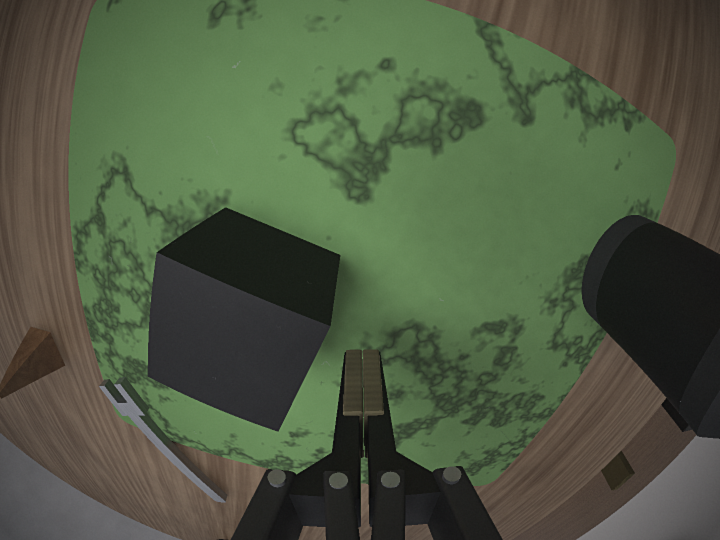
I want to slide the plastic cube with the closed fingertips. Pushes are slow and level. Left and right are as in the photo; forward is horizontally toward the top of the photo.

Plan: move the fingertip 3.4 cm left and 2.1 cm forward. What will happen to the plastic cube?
It slides, and turns counterclockwise by about 25° (seen from above).
